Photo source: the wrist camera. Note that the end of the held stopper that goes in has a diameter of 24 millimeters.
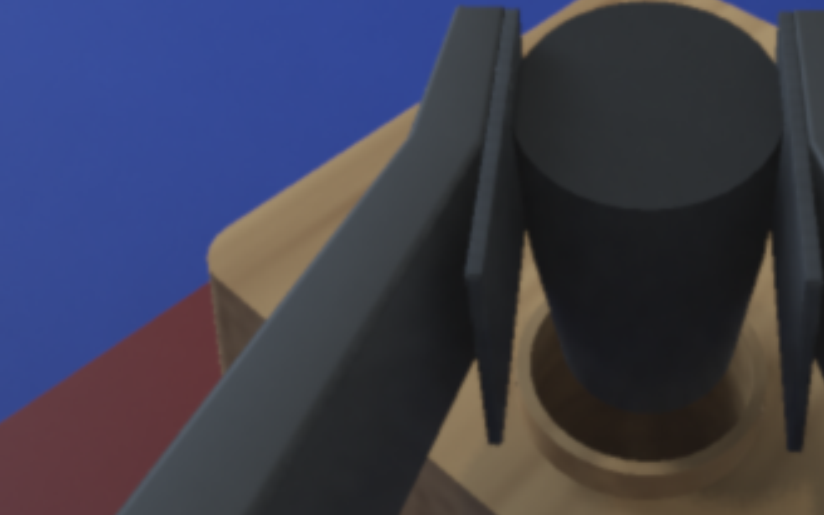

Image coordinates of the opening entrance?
(642, 361)
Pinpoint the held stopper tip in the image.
(648, 330)
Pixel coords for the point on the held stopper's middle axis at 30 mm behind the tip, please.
(647, 141)
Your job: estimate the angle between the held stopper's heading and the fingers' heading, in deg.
90 degrees
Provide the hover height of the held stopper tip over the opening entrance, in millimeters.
3.9 mm
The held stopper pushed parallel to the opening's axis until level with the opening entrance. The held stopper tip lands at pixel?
(646, 355)
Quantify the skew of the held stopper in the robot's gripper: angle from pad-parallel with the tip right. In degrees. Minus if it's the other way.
0
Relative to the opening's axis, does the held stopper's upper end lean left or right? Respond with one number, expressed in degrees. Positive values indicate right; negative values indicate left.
-3
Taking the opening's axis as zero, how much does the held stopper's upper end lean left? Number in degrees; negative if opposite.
3
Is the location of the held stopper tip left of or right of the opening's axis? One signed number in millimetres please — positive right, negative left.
0.4
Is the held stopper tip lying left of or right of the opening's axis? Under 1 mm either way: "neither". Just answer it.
neither
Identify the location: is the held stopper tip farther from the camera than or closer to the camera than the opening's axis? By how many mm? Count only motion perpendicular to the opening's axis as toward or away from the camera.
Farther, 0.8 mm
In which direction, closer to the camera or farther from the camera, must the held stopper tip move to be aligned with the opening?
Closer
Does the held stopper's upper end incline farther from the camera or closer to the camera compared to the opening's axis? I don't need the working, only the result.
Closer
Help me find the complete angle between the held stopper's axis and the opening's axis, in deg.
9 degrees
